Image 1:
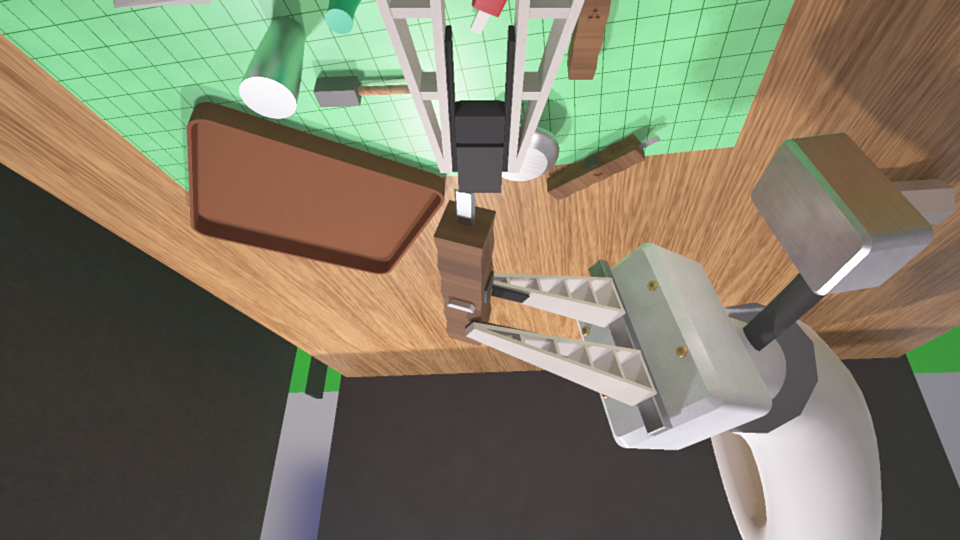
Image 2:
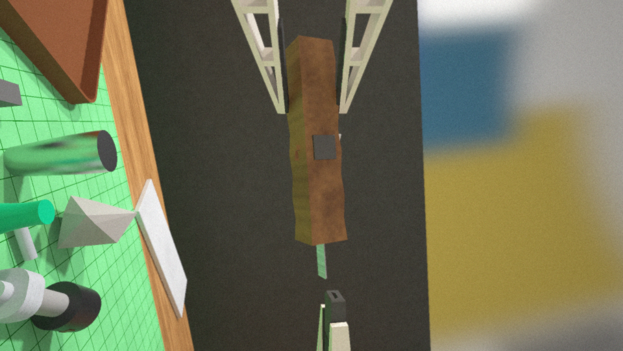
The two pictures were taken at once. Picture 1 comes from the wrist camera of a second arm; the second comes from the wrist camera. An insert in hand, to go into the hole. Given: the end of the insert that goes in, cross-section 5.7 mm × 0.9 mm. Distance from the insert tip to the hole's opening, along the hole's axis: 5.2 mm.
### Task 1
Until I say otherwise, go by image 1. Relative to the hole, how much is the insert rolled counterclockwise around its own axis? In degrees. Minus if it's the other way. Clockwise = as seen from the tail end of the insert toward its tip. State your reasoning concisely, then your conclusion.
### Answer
Across its tip, its midline runs from [454, 189] to [473, 194]
Matched to the hole, that would run from [453, 192] to [474, 192]
So it's rolled about 17° counterclockwise
=> 17

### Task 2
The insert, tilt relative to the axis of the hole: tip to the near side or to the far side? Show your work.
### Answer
Tip at [463, 192]
50 mm back along its center line: [467, 286]
If it were straight, that would be at [467, 295]
The difference has a component of 8.0 px to the far side
At about 2.42 px/mm, that's 8.0 / 2.42 = 3.3 mm
Its tail end leans asin(3.3 / 50) = 4° that way, so its tip points to the near side
=> near side

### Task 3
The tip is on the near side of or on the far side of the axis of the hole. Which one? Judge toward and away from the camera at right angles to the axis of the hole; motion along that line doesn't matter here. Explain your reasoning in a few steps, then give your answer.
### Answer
Image 1: tip at [463, 192], hole at [479, 186]
Image 2: tip at [323, 276], hole at [334, 295]
Let g be the gap along the axis, d the offset away from image 1's camera, and s the offset to the right in image 1
s ≈ -4.1 mm
In image 1 it looks 1.4 mm out along the axis: 0.71 g - 0.7 d - 0.02 s = 1.4
In image 2 it looks -4.2 mm across the axis (right is positive): -0.98 d + 0.21 s = -4.2
Solving: g = 5.2 mm, d = 3.4 mm
=> far side
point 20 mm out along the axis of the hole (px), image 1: [479, 237]
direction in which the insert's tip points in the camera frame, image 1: [0.00, -0.52, -0.85]
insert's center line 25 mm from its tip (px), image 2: [318, 207]
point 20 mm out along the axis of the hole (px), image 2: [334, 237]
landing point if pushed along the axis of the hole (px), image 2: [323, 291]
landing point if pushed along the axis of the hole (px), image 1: [463, 177]
